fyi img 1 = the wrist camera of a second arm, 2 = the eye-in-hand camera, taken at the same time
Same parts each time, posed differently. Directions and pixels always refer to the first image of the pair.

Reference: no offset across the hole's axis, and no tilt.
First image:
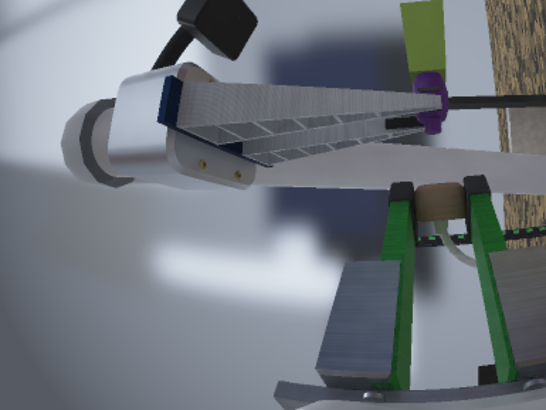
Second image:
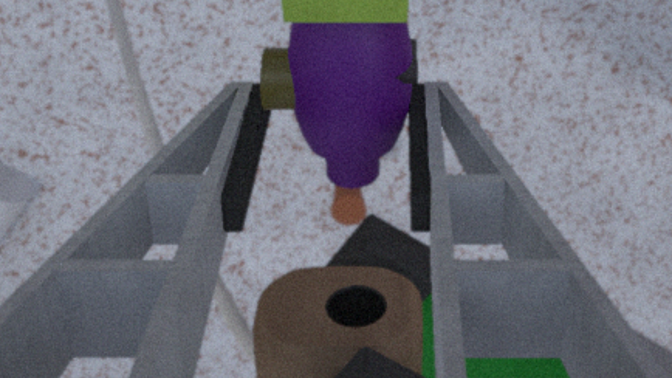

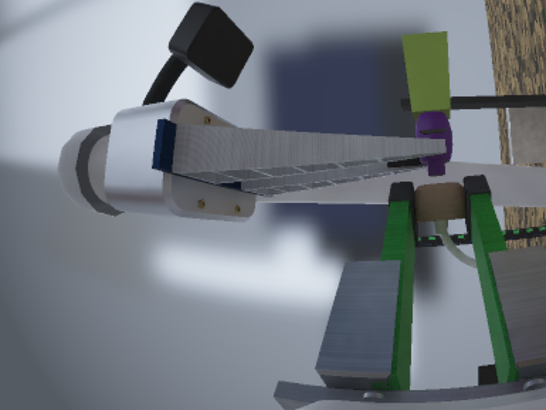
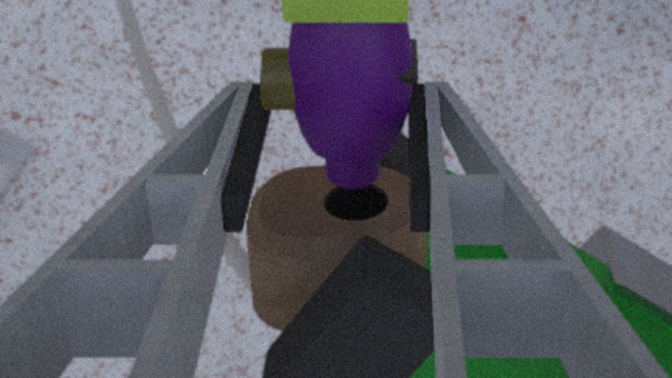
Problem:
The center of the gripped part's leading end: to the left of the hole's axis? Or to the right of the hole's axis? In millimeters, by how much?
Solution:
0 mm
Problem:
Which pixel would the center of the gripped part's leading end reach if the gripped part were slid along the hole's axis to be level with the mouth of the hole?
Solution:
(437, 185)

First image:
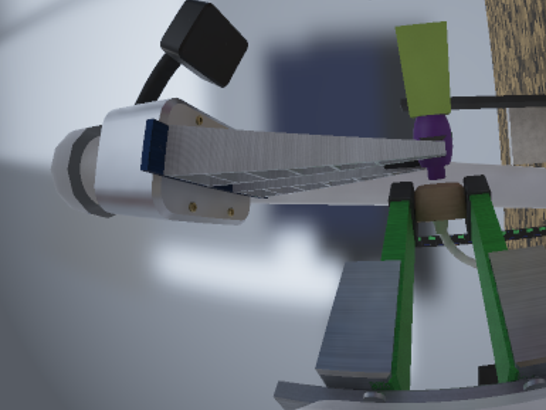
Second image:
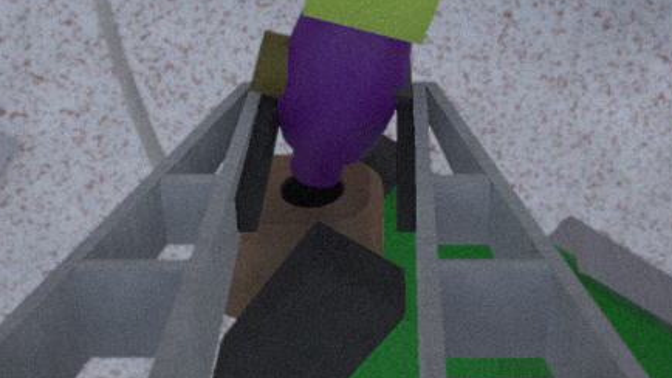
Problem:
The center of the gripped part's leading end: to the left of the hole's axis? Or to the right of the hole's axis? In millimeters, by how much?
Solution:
0 mm
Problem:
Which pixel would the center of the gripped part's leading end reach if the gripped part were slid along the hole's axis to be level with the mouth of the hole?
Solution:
(437, 185)
